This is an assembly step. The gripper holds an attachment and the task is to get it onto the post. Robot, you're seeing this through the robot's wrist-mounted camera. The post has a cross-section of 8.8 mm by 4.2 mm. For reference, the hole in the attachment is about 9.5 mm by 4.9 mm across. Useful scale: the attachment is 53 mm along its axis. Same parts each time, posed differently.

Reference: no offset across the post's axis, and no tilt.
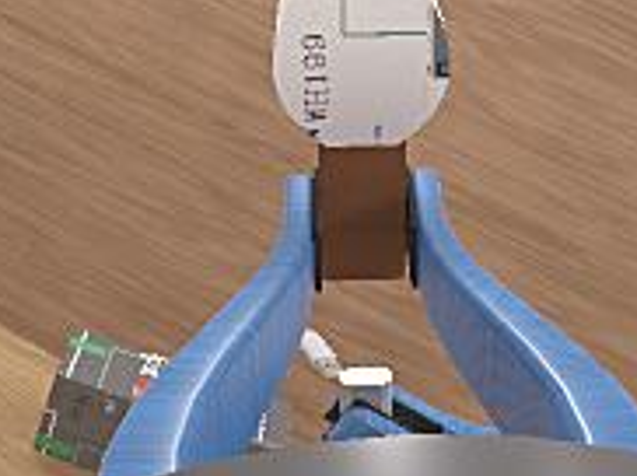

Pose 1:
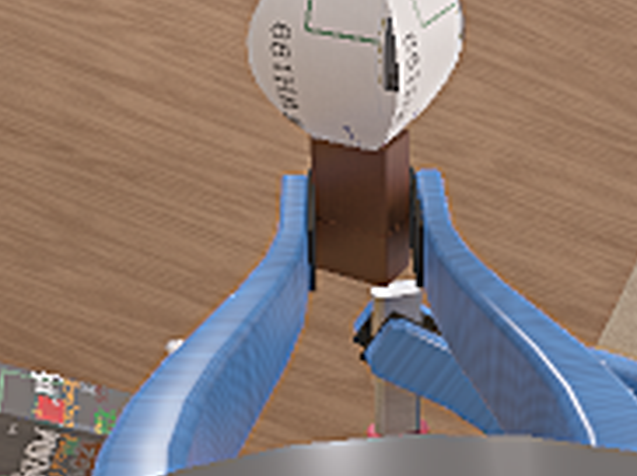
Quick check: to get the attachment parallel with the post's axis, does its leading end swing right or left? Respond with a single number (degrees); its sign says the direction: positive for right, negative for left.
0
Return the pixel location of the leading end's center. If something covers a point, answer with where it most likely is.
(362, 266)
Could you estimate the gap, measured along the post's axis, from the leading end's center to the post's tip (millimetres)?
11

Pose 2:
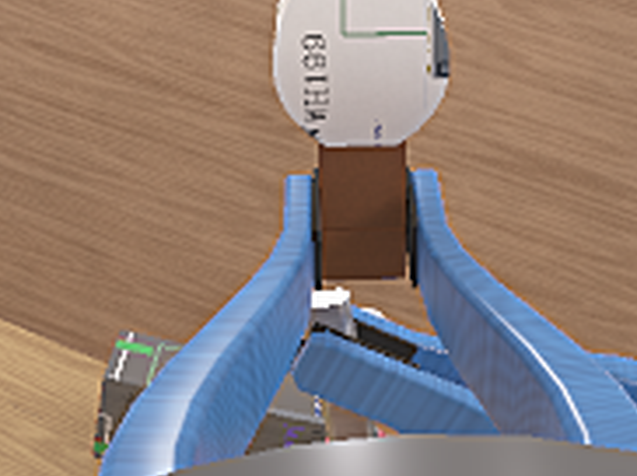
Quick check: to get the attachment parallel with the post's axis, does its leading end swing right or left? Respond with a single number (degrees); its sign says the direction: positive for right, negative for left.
+9
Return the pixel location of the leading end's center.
(363, 266)
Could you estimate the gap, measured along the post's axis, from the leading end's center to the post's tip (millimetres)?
5

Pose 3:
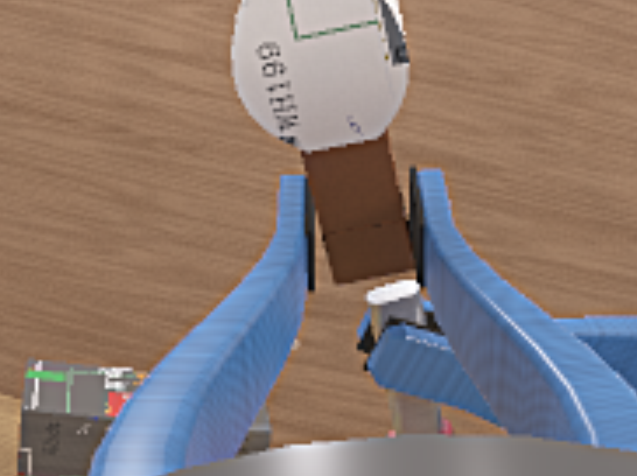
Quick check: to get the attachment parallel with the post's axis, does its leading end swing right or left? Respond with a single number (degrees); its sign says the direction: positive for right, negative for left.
-2
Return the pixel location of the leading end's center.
(374, 265)
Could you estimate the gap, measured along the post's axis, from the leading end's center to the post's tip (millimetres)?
5

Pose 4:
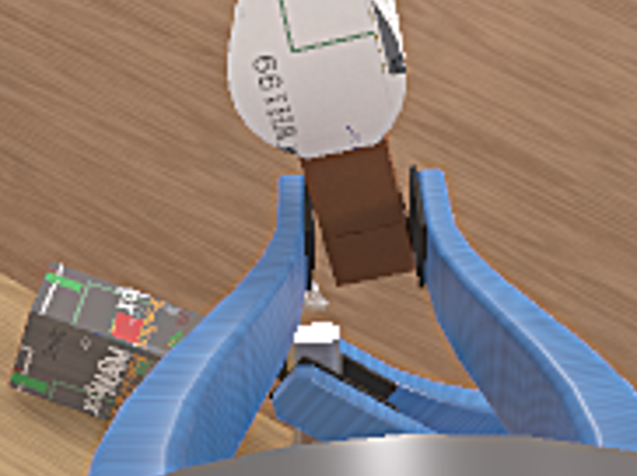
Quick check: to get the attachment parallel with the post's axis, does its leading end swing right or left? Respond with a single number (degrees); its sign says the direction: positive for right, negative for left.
-12
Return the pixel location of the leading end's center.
(376, 264)
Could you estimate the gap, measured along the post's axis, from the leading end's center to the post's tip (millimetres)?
10

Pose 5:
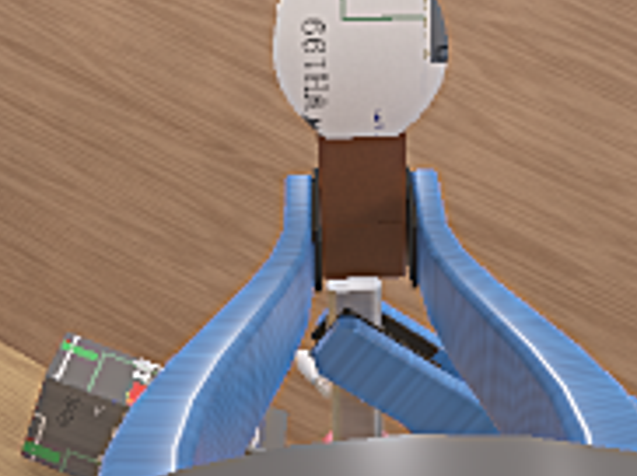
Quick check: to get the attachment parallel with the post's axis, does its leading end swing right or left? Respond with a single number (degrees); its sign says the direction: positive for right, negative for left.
0
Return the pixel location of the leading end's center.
(363, 266)
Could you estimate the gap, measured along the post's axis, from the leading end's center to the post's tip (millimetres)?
3

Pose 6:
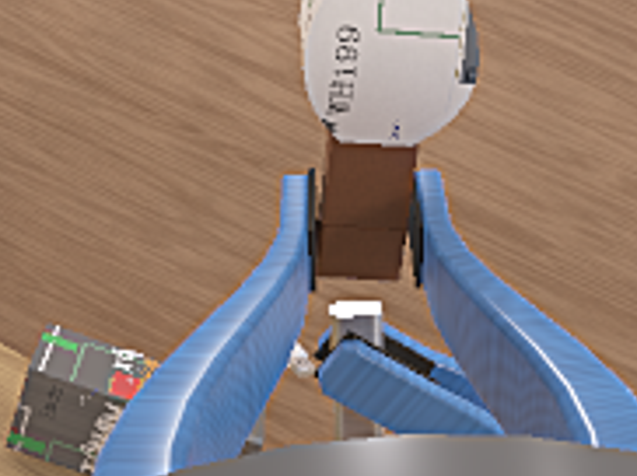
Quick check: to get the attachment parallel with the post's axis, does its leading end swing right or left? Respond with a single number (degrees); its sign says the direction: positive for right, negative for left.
+7
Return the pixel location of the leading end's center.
(356, 266)
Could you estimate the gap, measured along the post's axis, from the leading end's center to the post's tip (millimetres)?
11

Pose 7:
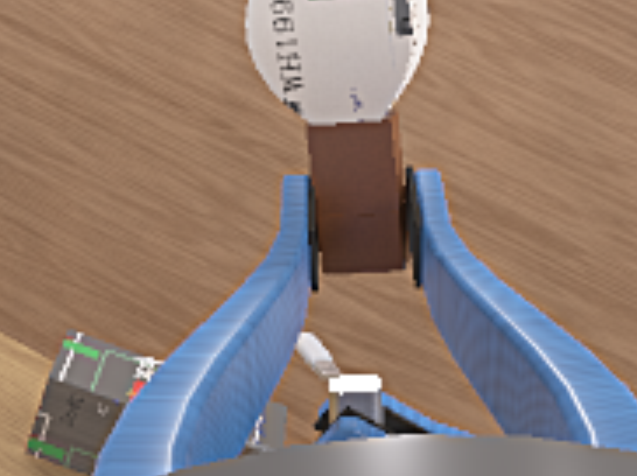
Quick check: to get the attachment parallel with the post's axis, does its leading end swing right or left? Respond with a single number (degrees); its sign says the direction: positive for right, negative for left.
-5
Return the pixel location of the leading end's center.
(367, 265)
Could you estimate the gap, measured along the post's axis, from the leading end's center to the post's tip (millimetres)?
21
